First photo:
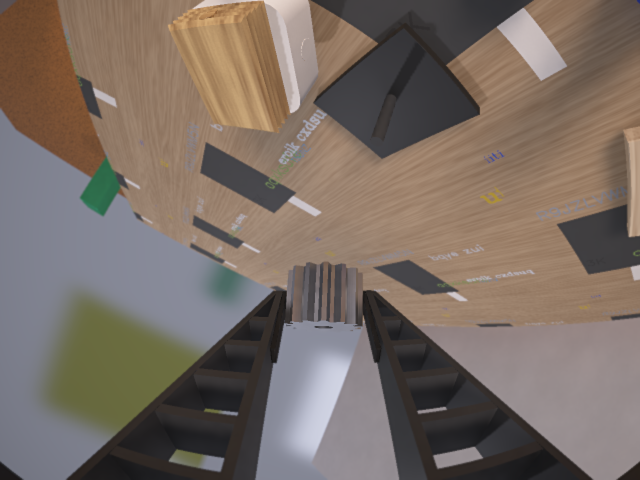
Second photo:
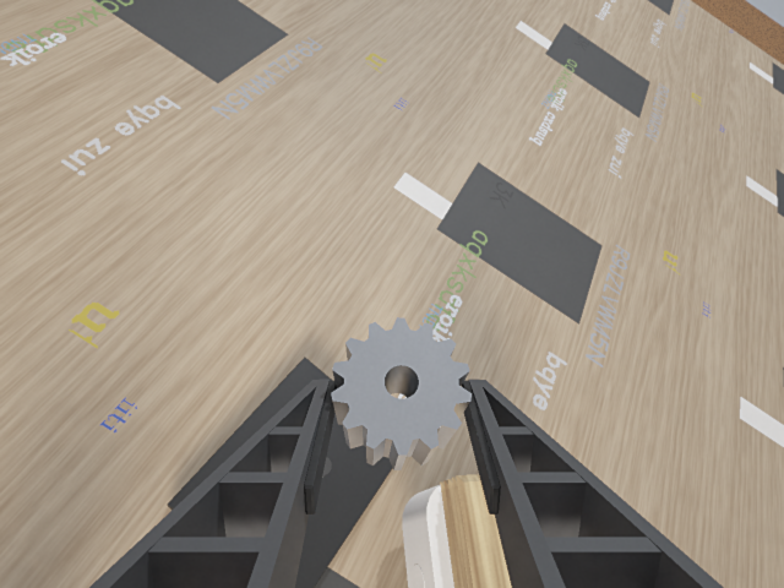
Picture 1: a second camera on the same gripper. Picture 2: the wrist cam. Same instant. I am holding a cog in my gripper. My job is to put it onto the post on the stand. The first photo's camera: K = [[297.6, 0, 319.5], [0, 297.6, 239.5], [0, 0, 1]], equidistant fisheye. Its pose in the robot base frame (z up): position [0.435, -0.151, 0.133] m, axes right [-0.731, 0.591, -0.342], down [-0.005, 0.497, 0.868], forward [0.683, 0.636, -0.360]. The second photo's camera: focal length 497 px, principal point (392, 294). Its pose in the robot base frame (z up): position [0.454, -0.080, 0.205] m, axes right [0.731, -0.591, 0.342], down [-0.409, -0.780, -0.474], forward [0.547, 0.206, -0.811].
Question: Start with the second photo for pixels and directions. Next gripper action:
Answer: Tilt the cog's tail end 18 degrees right and 3 degrees up in the image, pivoting on its leading end. Move the cog 1 mm left. Then guide it straight on.
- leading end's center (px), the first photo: (325, 274)
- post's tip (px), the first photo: (376, 141)
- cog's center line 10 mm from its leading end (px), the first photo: (324, 302)
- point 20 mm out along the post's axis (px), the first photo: (364, 174)
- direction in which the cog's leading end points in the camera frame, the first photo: [0.04, -0.90, 0.43]
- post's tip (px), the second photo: (322, 465)
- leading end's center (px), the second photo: (396, 407)
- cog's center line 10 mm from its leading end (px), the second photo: (399, 394)
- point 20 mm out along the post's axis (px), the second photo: (338, 452)
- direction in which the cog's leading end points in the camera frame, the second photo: [-0.04, 0.46, 0.89]
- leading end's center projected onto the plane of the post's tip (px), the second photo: (325, 465)
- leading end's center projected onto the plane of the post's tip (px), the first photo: (374, 140)
